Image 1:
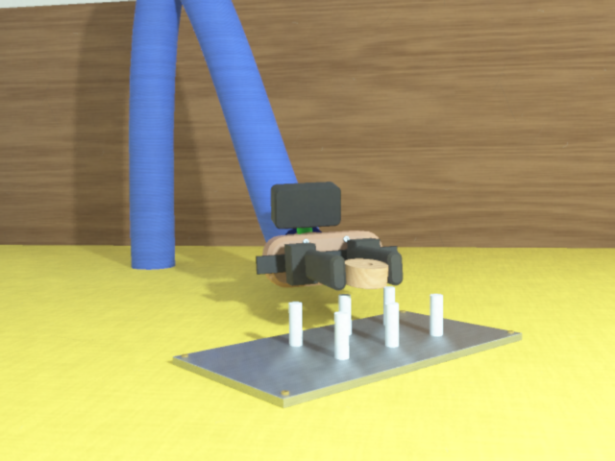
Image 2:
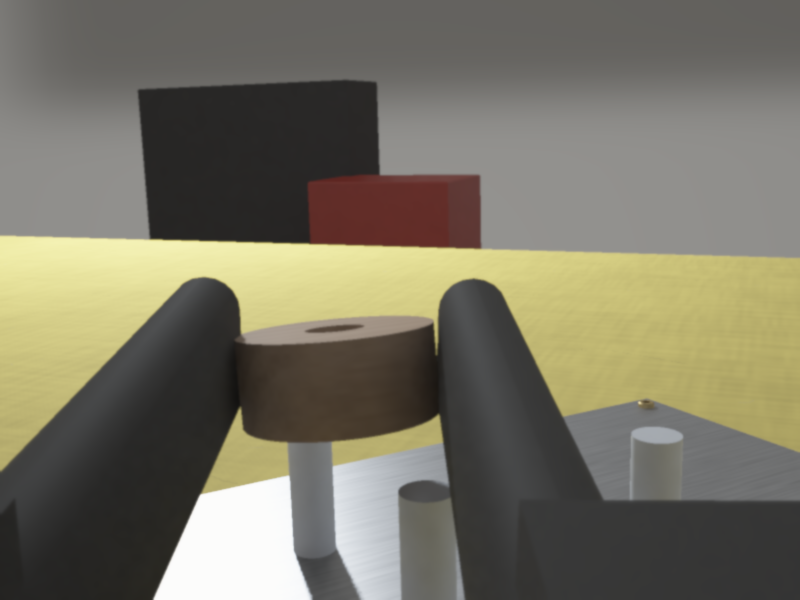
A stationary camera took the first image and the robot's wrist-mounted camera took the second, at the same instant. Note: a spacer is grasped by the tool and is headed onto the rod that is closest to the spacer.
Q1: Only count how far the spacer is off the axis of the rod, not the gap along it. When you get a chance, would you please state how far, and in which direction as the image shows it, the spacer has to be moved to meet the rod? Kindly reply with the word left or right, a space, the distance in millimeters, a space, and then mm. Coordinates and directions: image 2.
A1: right 11.8 mm
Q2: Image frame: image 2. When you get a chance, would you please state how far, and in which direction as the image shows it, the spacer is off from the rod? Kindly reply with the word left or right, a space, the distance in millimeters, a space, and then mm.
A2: left 11.8 mm
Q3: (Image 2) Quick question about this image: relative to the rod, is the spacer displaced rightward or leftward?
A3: It's displaced leftward.
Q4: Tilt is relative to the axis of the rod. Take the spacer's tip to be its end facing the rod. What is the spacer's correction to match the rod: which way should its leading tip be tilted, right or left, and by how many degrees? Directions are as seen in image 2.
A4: Left, 3.0 degrees
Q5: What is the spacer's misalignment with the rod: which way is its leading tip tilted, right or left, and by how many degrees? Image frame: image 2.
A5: Right, 3.0 degrees
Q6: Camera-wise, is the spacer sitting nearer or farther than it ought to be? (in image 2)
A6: farther
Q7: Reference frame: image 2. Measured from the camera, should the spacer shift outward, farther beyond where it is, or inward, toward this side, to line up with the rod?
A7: Inward
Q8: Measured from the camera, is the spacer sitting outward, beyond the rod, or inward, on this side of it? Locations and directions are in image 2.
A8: Outward
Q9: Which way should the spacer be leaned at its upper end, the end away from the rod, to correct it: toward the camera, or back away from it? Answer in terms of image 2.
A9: Toward the camera
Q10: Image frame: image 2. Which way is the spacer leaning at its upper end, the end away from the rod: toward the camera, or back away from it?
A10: Back away from it
